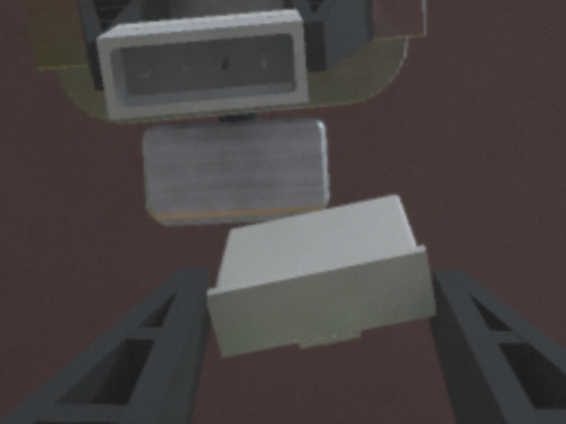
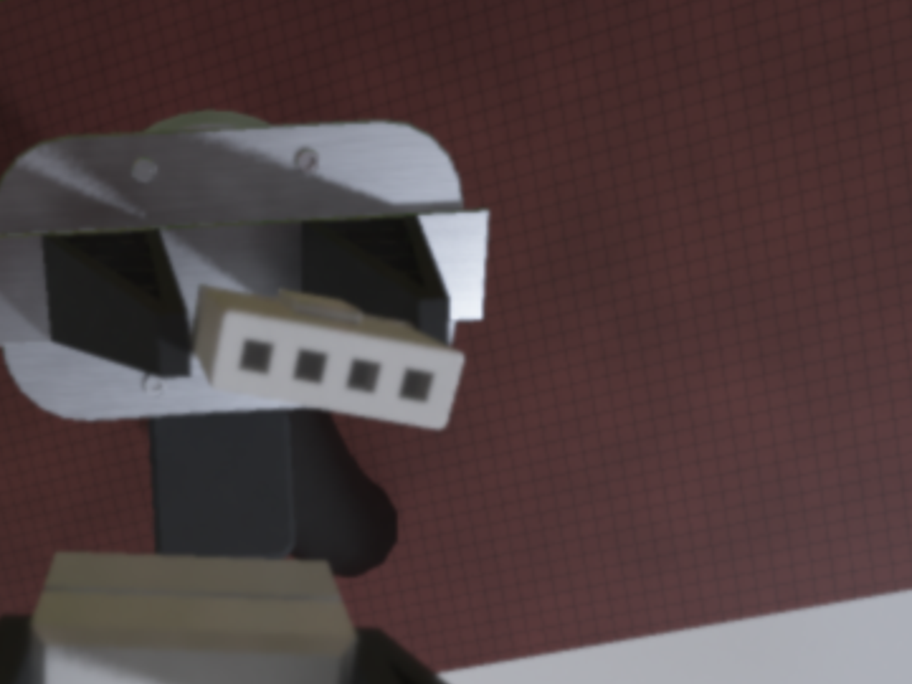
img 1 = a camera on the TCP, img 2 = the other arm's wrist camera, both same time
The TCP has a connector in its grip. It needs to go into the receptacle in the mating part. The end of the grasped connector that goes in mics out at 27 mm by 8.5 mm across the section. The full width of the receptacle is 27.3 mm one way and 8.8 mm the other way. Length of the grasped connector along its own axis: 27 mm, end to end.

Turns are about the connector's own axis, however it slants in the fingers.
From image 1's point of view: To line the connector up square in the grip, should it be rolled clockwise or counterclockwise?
clockwise

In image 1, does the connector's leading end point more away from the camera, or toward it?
away

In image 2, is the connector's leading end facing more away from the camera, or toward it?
toward

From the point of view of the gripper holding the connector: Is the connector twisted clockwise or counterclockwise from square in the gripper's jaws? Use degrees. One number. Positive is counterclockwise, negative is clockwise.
+12.9
